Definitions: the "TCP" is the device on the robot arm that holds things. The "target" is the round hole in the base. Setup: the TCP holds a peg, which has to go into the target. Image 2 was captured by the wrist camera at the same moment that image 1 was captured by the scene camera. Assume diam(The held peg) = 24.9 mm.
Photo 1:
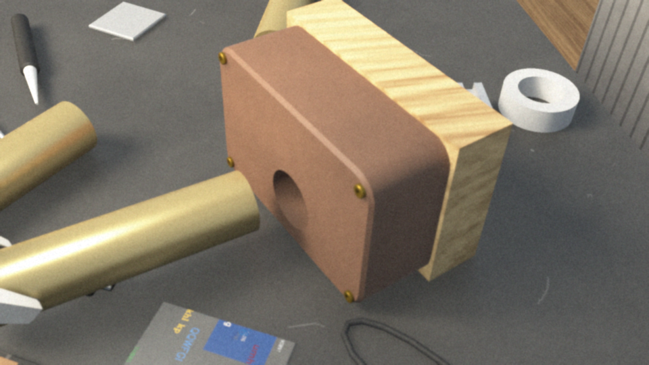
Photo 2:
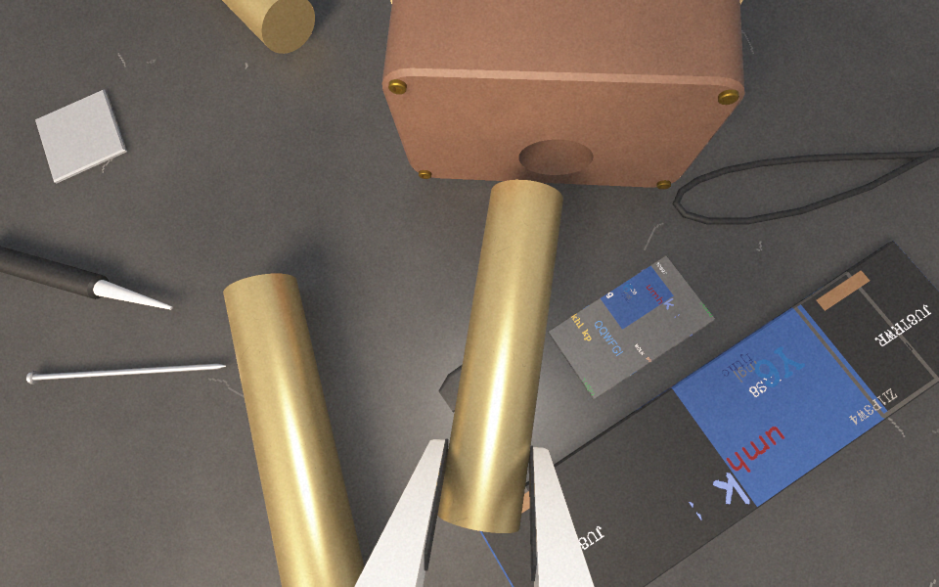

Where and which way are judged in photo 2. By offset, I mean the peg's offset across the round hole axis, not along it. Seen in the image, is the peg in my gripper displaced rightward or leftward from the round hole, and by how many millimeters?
Leftward, 9.2 mm
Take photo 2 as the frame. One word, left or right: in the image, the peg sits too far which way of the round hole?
left
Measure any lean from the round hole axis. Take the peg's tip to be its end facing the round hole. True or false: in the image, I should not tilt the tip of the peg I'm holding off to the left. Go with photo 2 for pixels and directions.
False
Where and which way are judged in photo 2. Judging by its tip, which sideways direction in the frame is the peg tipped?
Right
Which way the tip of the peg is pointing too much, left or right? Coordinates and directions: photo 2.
It points too much to the right.
